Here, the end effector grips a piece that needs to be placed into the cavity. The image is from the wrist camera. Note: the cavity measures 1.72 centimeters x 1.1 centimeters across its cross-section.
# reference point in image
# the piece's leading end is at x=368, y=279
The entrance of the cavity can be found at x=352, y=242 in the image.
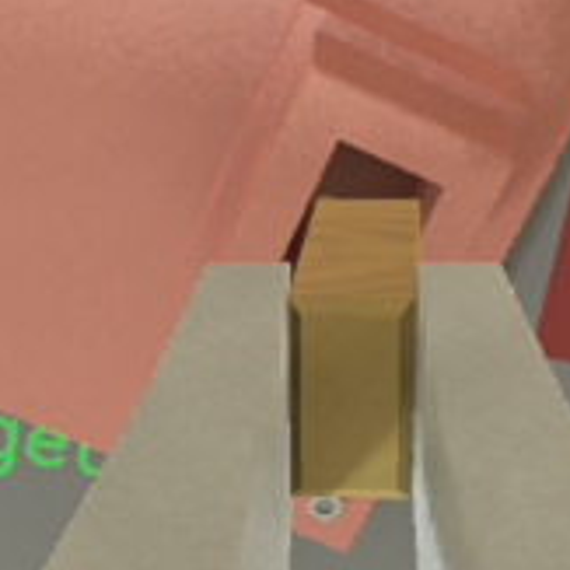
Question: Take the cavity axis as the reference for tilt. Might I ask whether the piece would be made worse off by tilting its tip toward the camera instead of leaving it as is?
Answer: No

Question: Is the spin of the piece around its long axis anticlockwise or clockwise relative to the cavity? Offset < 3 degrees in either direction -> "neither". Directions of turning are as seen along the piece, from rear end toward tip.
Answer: Anticlockwise

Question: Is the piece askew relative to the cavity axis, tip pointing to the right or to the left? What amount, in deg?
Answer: 2.5 degrees right

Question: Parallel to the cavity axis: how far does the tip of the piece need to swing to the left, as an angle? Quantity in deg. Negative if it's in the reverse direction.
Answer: 2.5

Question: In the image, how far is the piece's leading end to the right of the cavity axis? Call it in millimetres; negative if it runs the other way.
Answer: 1

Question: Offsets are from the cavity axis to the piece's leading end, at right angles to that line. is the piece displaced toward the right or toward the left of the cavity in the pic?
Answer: toward the right
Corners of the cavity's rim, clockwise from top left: x=338, y=138, x=445, y=187, x=366, y=341, x=263, y=296
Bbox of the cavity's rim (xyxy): [263, 138, 445, 341]
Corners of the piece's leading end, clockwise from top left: x=329, y=206, x=408, y=207, x=406, y=350, x=330, y=348
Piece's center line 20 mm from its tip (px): x=358, y=346
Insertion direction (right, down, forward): [0.00, -0.43, 0.90]
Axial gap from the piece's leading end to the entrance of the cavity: 10 mm
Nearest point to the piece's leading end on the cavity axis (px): x=352, y=279
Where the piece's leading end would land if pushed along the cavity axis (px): x=368, y=242
